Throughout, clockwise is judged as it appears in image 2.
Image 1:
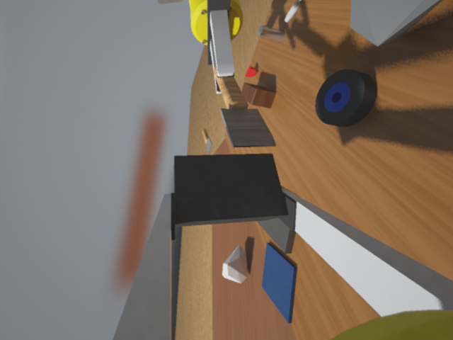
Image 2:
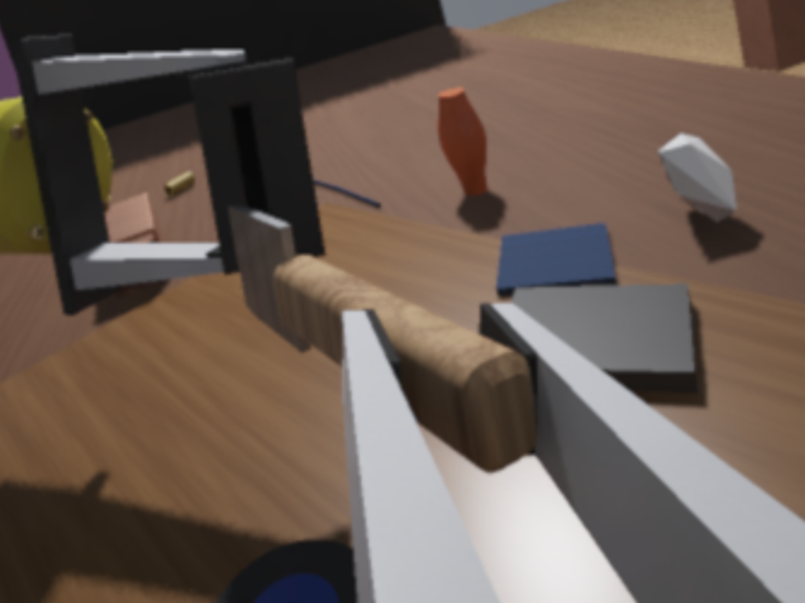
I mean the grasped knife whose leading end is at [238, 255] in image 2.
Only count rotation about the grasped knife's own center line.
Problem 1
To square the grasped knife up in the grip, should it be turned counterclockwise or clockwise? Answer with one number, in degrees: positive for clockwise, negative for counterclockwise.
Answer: 10
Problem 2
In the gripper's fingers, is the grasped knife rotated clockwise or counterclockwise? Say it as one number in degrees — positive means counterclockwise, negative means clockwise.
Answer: 10
